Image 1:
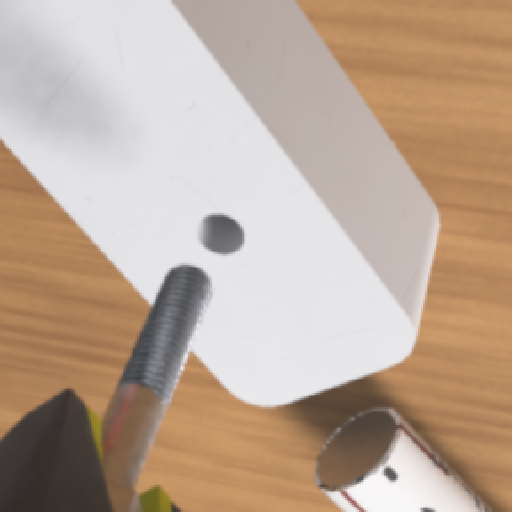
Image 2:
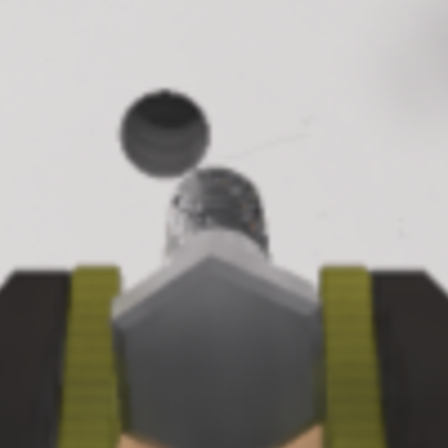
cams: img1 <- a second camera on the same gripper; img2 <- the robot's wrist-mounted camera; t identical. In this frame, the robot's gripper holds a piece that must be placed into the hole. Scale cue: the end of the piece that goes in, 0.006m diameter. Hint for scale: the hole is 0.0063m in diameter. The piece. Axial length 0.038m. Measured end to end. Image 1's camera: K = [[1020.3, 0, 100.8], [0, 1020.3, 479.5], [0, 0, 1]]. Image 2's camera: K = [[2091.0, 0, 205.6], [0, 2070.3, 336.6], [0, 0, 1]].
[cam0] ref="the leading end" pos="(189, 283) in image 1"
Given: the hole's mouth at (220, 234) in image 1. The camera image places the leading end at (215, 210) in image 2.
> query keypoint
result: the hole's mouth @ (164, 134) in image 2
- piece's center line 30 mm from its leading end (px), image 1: (108, 475)
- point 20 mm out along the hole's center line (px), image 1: (177, 339)
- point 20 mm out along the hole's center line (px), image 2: (158, 186)
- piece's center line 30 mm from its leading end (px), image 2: (218, 327)
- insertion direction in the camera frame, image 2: [0.00, -0.25, 0.97]
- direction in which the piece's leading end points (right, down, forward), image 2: [0.00, -0.25, 0.97]
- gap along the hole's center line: 15 mm
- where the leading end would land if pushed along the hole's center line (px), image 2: (214, 170)
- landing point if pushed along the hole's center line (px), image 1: (221, 207)
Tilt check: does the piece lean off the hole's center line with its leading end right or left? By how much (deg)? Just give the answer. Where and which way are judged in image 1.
0 degrees
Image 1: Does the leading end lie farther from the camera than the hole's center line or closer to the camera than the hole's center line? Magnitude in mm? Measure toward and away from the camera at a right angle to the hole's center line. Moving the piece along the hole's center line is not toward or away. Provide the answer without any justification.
closer, 4 mm
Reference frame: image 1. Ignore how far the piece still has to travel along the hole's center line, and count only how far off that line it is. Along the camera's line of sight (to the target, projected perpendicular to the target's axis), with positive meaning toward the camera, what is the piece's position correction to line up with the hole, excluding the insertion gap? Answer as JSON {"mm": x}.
{"mm": -4}
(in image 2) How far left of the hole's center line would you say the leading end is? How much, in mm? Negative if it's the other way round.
-3
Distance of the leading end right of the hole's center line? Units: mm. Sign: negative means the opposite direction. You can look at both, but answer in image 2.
3
